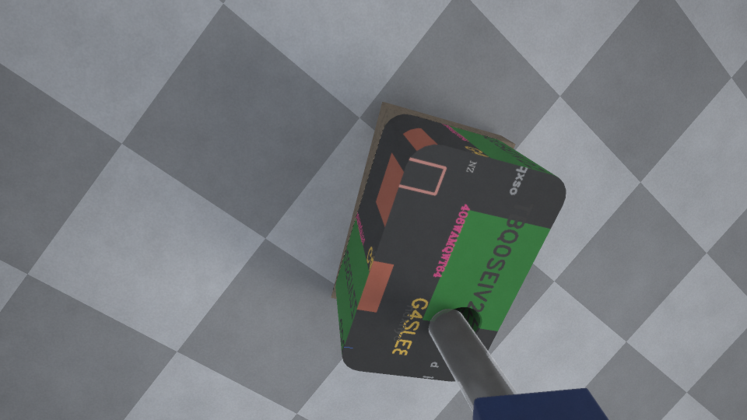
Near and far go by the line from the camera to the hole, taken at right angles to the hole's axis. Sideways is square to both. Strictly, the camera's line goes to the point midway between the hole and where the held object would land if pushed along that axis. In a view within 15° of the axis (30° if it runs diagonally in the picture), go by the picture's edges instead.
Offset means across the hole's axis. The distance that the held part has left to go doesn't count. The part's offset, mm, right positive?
-4.1 mm
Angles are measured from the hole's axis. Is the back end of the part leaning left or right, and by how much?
Right, 6°
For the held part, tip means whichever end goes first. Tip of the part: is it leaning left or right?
Left.
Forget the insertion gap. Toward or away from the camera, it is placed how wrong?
Too much toward the camera
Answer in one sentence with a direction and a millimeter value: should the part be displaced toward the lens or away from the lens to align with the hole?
It should be displaced 4.0 mm away from the lens.
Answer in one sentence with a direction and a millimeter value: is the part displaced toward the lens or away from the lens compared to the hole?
It is displaced 4.0 mm toward the lens.
